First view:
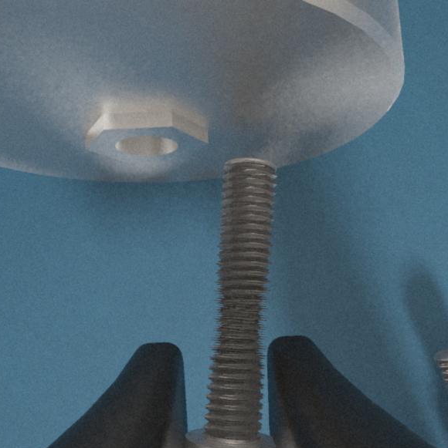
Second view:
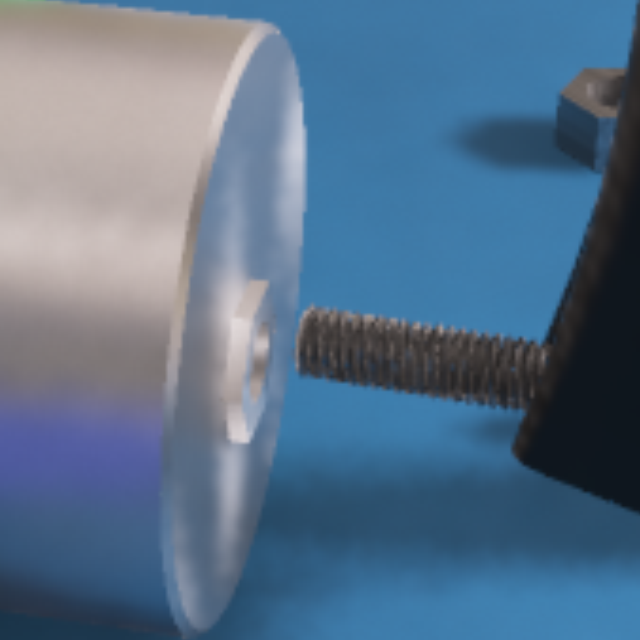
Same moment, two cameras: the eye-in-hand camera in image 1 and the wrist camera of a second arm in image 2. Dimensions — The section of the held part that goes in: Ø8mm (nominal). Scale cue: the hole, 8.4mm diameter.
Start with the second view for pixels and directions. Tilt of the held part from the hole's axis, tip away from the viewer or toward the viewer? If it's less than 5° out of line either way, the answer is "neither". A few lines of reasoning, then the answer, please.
If it were straight, the held part would be seen about 81° from end-on
It's seen about 74° from end-on
Its rear end leans 81 - 74 = 7° toward the viewer, so its tip points away from the viewer
=> away
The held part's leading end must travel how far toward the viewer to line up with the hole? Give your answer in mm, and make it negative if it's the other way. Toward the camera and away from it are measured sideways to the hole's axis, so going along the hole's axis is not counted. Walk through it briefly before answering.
The second view: tip at (305, 340), hole at (259, 362)
The first view: tip at (250, 165), hole at (147, 146)
Let g be the gap along the axis, d the offset away from the second view's camera, and s the offset downward in the second view
s ≈ -2.9 mm
In the second view it looks 4.6 mm out along the axis: 0.98 g + 0.18 d = 4.6
In the first view it looks 14.8 mm across the axis (right is positive): 0.93 d - 0.38 s = 14.8
Solving: g = 2.0 mm, d = 14.7 mm
=> 14.7
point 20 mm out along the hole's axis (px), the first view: (151, 294)
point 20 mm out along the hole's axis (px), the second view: (452, 387)
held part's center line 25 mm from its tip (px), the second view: (531, 376)
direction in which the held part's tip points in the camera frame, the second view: [-0.93, -0.17, 0.32]
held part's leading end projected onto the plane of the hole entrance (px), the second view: (287, 338)
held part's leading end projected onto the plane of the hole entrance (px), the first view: (249, 152)
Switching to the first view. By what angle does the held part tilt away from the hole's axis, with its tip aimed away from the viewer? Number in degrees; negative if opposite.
2
